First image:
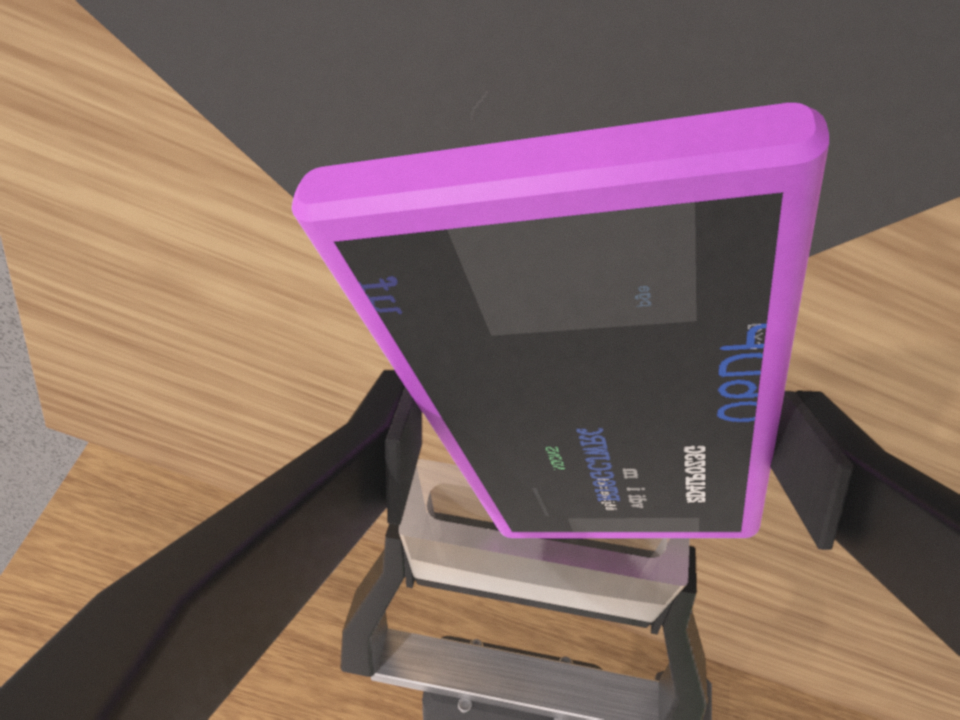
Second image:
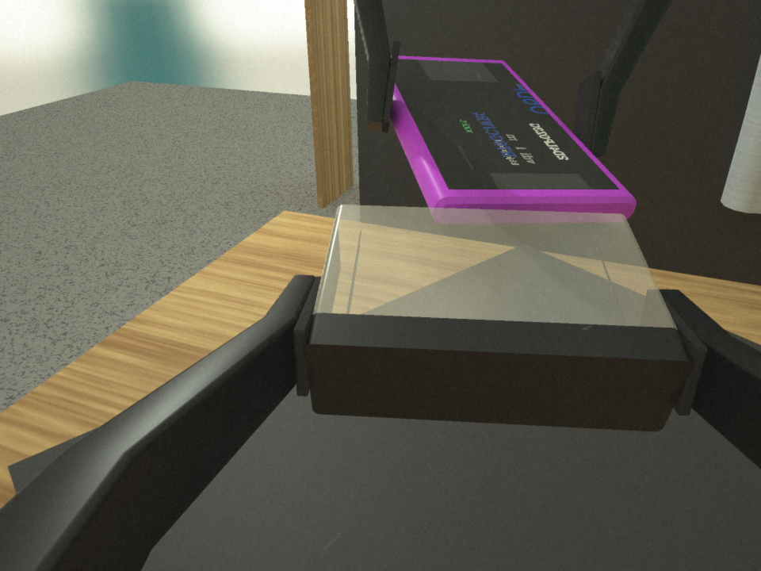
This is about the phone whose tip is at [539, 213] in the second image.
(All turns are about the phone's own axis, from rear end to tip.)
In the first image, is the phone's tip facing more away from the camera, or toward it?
away

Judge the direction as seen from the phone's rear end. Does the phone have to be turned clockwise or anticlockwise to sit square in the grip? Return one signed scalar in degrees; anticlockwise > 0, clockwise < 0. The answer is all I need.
1
